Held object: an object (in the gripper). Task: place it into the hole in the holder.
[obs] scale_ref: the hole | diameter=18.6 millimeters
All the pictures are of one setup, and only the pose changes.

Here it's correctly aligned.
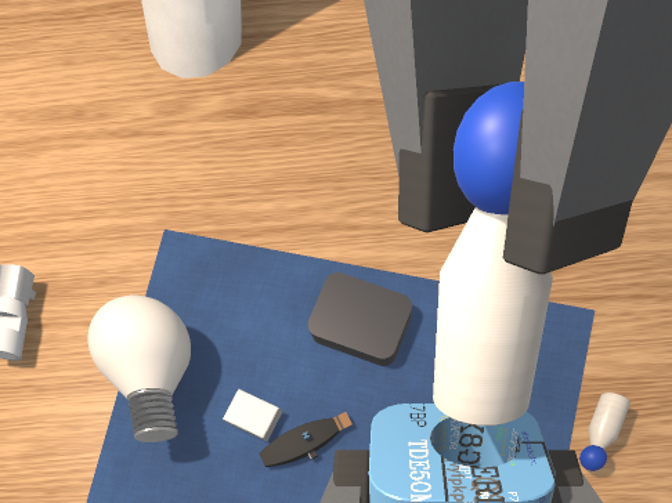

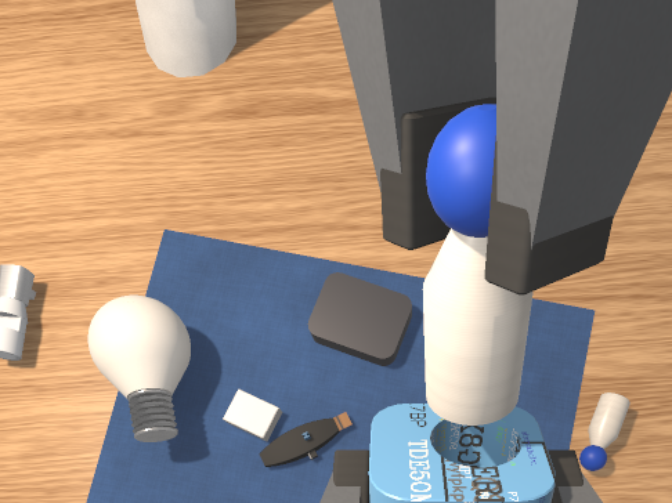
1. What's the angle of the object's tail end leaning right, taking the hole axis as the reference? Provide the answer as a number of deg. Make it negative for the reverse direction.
-2
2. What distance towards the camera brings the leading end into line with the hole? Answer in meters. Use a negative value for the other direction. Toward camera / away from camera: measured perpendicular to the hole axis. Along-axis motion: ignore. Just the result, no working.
0.004

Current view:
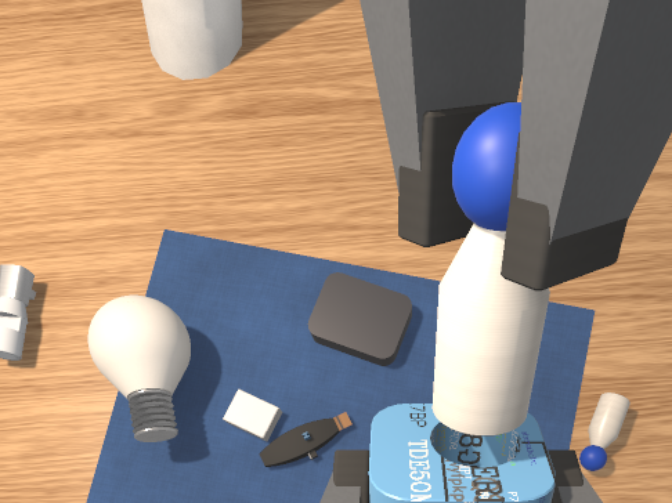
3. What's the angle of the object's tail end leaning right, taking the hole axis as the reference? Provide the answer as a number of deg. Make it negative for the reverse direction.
0
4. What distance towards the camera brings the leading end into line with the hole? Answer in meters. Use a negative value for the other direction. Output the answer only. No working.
0.000

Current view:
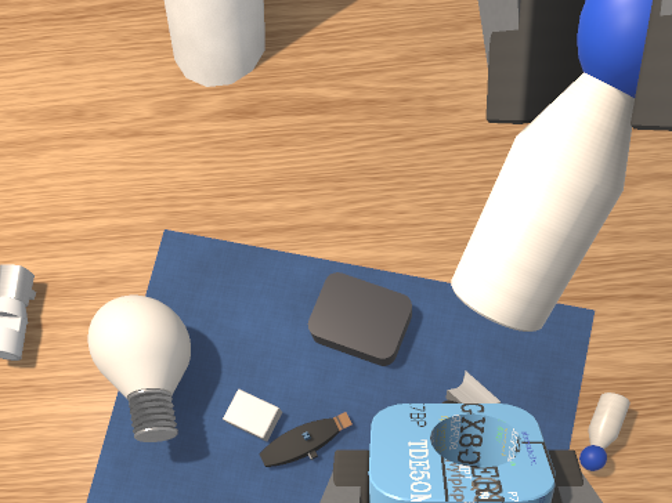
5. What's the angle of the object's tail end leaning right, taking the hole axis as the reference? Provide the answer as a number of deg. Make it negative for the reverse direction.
21
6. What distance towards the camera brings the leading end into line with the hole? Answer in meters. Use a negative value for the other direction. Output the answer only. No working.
0.006

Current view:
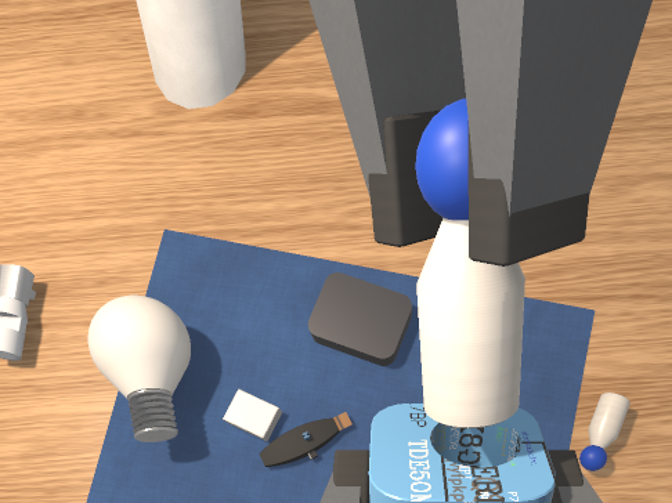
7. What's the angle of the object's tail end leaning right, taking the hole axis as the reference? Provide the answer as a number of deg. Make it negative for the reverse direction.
-6
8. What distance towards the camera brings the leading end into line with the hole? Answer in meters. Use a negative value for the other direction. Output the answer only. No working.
0.001

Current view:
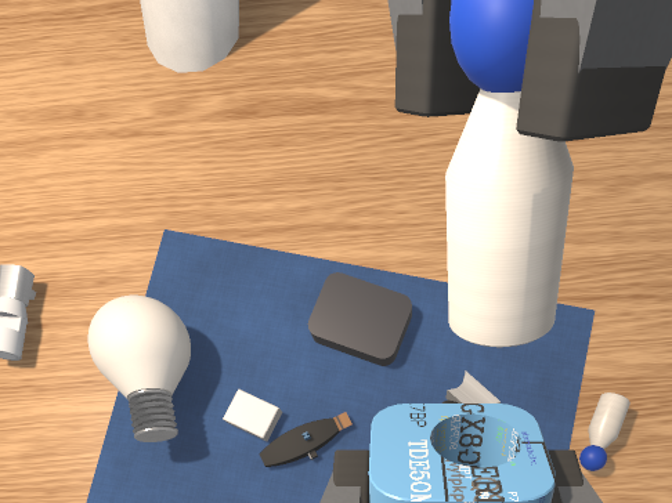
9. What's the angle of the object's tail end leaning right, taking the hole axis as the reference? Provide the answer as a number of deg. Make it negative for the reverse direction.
-4
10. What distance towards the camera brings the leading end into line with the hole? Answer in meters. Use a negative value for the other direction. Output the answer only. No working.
0.002

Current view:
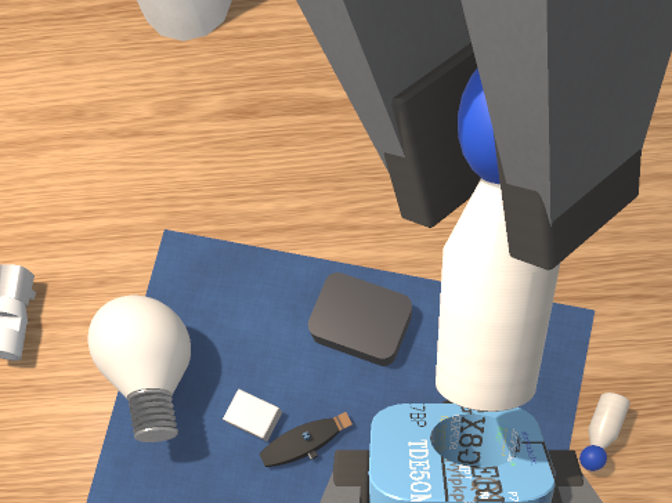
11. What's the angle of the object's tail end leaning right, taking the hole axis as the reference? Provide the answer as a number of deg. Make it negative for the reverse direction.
0
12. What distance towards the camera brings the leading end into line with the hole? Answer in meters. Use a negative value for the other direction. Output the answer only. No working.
-0.002

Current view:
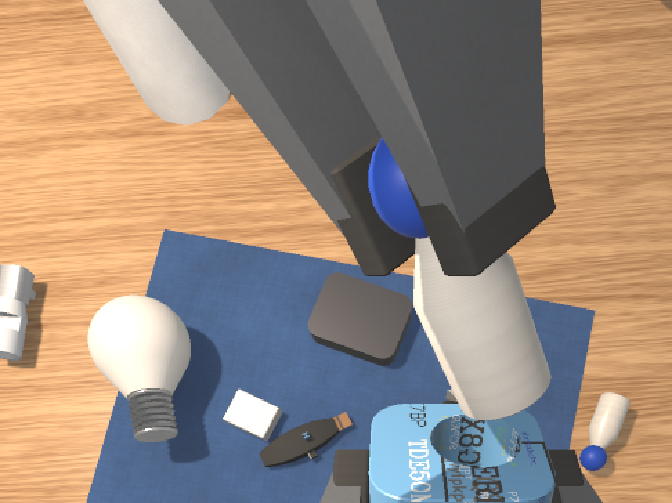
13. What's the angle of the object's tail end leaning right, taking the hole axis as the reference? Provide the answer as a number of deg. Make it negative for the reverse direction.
-25
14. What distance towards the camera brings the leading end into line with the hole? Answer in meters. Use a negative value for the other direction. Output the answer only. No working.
0.005
